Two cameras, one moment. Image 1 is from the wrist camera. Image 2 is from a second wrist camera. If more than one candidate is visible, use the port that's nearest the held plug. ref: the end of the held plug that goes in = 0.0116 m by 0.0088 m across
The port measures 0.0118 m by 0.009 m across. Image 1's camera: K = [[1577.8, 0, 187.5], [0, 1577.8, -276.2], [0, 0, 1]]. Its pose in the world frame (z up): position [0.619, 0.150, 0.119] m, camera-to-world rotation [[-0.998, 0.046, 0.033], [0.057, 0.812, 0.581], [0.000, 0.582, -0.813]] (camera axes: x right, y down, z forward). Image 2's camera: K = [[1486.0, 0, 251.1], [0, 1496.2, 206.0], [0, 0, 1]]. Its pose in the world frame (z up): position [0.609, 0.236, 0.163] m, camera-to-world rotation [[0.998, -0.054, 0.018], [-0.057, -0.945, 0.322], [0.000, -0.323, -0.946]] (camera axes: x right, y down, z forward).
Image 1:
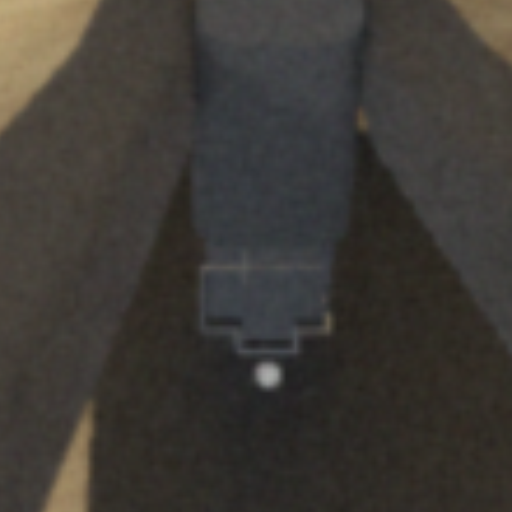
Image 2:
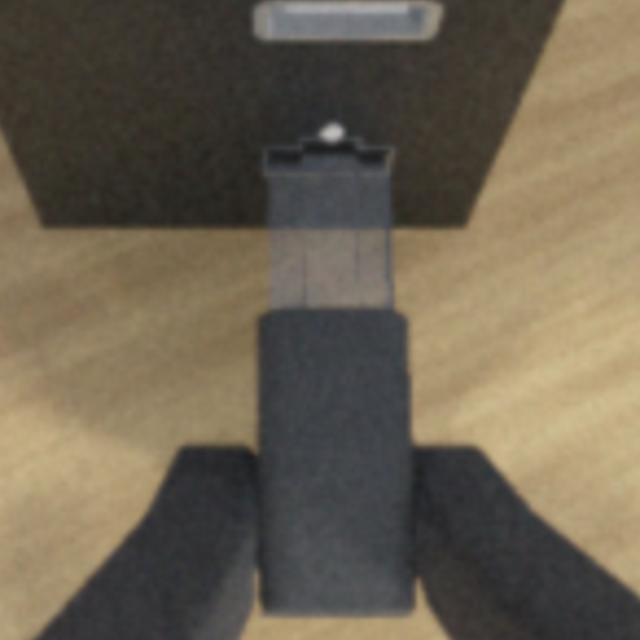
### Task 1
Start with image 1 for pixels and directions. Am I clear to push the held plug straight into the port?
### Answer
Yes. It's lined up and straight, so push it straight in.
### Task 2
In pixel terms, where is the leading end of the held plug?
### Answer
(265, 290)
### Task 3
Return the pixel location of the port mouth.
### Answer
(264, 298)
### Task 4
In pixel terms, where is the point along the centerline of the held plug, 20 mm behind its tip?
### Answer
(271, 158)
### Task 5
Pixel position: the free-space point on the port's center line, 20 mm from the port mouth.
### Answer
(270, 167)
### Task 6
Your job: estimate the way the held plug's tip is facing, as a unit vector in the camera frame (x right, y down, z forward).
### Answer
[0.00, 0.81, 0.59]
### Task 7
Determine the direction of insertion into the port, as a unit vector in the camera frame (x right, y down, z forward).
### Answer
[0.00, 0.81, 0.58]
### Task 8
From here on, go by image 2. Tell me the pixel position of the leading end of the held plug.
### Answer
(327, 174)
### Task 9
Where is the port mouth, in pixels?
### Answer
(327, 162)
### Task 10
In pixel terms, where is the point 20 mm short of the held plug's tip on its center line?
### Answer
(331, 374)
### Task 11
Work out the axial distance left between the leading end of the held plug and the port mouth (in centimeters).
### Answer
0.13
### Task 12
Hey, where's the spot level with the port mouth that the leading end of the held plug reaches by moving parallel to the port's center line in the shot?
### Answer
(327, 162)
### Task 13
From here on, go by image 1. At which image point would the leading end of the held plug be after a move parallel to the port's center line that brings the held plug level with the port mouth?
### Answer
(264, 298)
